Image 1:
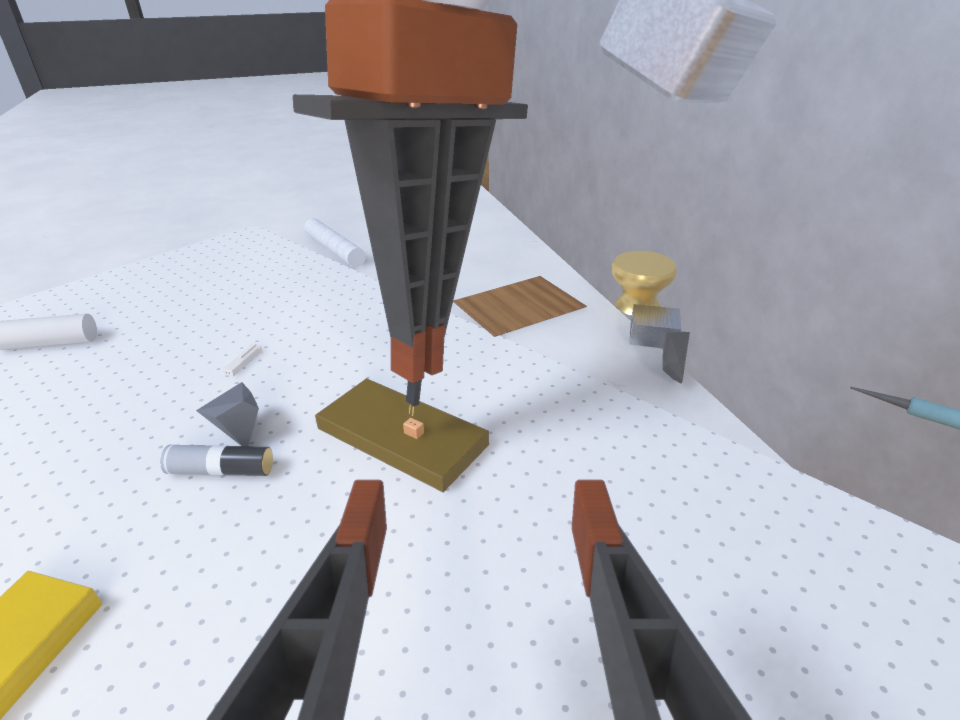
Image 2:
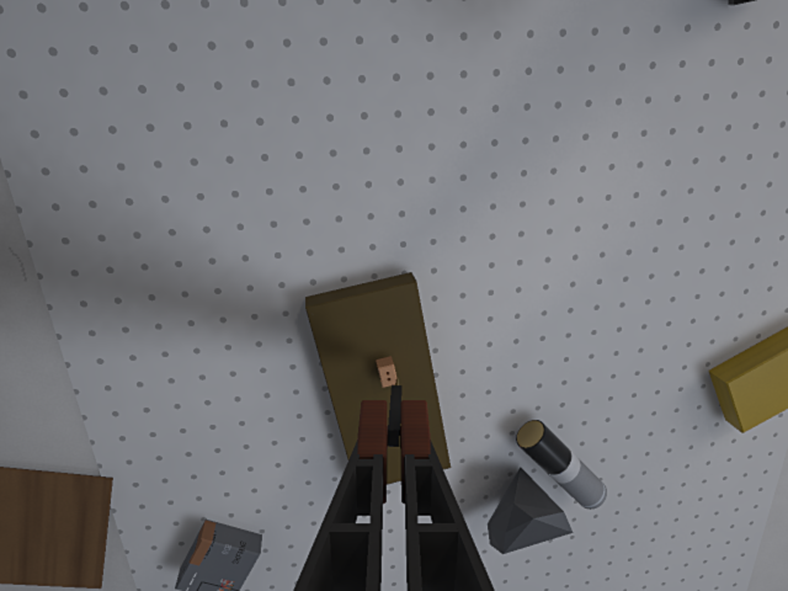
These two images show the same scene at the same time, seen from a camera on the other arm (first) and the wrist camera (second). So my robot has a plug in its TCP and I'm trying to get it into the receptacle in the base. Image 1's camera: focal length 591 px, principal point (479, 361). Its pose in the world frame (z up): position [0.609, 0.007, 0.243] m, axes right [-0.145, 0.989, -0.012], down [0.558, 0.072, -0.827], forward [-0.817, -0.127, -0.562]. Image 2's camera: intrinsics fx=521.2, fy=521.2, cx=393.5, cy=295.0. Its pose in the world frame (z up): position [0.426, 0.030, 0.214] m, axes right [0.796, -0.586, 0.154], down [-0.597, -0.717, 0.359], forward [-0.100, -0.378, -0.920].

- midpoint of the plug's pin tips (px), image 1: (411, 414)
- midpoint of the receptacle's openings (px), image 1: (413, 423)
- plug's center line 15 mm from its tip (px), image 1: (413, 388)
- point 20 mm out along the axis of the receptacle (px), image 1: (410, 391)
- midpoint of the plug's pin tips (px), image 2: (397, 383)
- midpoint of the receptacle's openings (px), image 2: (388, 376)
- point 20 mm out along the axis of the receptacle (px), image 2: (397, 407)
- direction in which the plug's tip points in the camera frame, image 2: [0.04, -0.34, 0.94]
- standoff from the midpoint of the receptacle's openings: 7.6 mm
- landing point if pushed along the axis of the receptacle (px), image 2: (393, 372)
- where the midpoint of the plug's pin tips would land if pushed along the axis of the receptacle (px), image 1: (412, 426)
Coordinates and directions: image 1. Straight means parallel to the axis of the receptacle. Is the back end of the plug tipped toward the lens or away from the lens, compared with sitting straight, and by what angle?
Away from the lens, 5°
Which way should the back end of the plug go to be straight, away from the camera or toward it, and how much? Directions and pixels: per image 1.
Toward the camera, 5 degrees.
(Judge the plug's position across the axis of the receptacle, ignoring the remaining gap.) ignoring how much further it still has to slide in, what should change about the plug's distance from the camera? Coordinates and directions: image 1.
make it farther
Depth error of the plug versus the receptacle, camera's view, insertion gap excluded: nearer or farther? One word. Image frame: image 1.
nearer
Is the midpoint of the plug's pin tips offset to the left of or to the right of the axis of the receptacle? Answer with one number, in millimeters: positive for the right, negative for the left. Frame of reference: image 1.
-0.6
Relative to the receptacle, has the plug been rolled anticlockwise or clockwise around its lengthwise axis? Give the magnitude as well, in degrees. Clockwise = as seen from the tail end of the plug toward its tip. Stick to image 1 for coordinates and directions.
Can't tell exactly from this view: probably between 17° clockwise and 15° anticlockwise. A closer look or another angle would help.
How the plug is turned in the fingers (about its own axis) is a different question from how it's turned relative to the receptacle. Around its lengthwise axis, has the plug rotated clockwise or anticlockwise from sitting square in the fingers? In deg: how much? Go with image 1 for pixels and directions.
Unclear from this view: somewhere between 15° clockwise and 17° anticlockwise. A closer look or another angle would help.
